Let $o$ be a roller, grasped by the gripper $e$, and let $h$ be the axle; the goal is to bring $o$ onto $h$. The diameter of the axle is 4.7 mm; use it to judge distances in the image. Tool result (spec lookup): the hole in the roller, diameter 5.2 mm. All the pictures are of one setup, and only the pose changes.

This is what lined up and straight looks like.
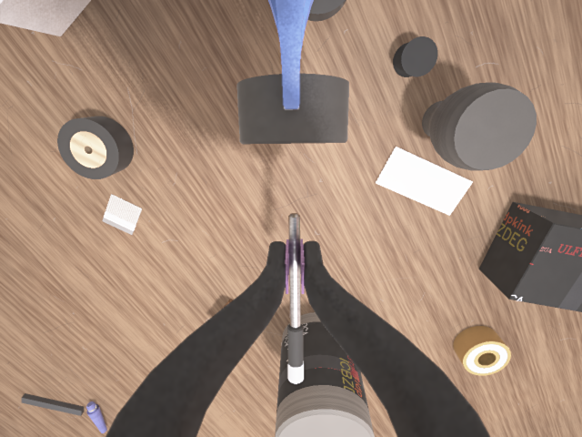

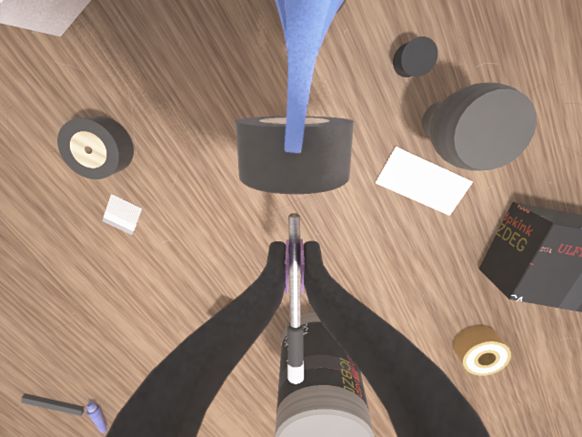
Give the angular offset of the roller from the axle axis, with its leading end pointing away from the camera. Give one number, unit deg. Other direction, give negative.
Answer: +9
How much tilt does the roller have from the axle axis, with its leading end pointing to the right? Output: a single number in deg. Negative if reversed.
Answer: -1
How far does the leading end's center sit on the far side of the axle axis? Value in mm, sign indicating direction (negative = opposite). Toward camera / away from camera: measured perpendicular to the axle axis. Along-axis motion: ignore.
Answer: -6
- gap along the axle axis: 15 mm

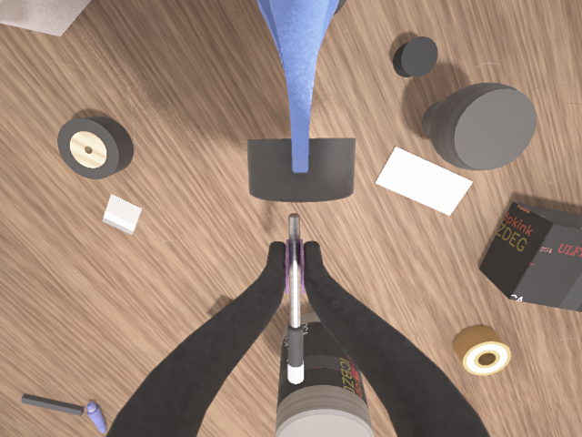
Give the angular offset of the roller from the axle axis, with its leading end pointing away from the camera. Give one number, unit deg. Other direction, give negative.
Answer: 0
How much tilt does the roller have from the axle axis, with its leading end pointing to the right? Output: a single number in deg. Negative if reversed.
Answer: 0
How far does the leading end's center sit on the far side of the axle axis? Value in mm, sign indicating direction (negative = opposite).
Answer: -1
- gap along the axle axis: 8 mm

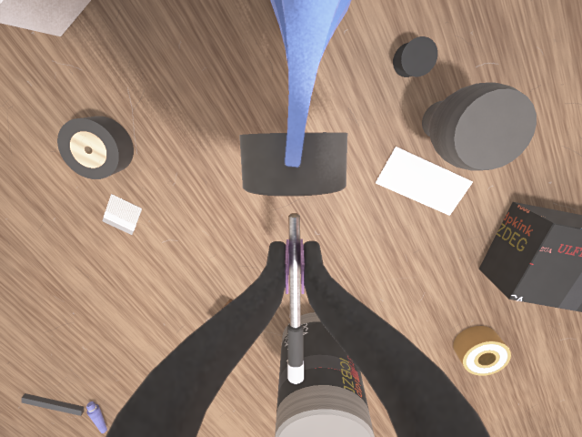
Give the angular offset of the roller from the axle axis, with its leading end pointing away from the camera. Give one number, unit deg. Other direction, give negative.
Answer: 0
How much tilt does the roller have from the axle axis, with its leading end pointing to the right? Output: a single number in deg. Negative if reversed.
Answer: 0
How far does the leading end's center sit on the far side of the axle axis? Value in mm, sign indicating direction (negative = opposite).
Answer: 0
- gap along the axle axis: 10 mm

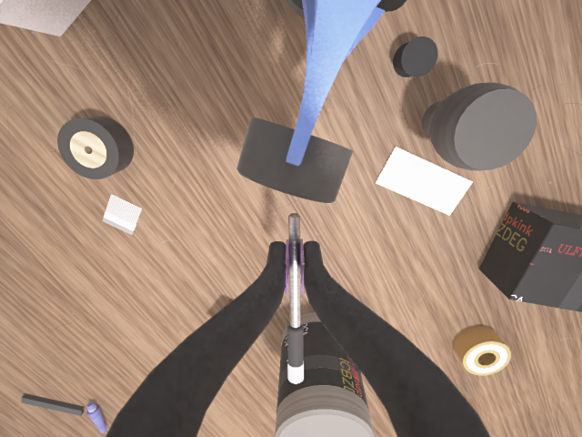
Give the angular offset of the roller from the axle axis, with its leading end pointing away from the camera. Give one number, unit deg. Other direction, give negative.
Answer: 0
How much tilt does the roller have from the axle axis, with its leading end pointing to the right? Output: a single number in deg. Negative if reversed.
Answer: -19
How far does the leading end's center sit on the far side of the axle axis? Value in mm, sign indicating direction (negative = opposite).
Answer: 0
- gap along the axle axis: 11 mm

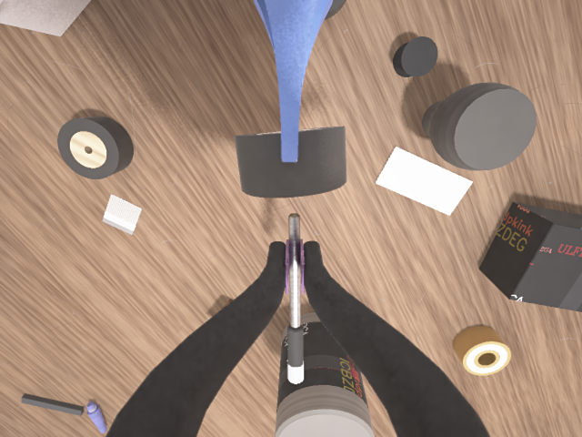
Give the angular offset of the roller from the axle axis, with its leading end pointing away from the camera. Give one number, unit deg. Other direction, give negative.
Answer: +3
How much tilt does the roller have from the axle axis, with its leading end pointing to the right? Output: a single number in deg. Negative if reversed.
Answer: +4
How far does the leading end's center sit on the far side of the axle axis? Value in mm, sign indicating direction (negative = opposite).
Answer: -2
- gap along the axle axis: 11 mm

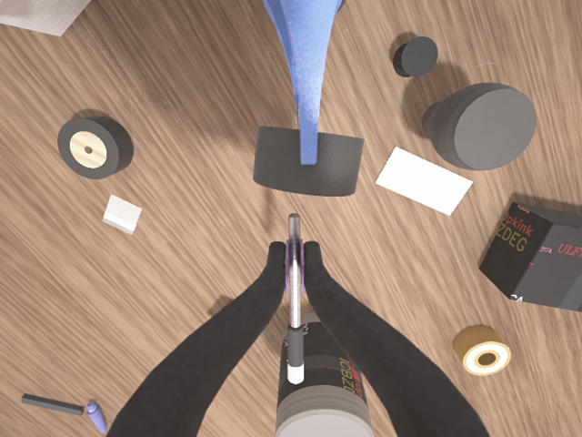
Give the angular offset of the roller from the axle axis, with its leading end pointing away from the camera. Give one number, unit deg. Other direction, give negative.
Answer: 0
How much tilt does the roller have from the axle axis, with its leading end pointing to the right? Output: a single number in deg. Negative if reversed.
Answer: -8
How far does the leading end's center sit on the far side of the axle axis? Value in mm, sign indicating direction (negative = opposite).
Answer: 0
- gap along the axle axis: 11 mm

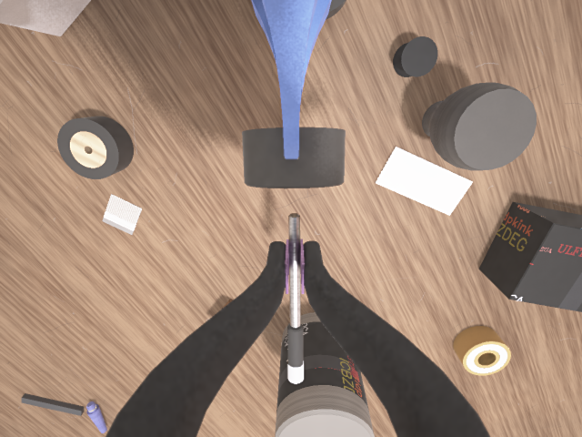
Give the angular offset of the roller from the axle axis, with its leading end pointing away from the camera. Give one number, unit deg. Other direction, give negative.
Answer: -2
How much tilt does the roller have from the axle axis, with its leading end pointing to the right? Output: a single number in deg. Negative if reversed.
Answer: 0
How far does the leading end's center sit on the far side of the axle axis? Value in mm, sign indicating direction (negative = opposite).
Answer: +5
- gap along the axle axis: 11 mm
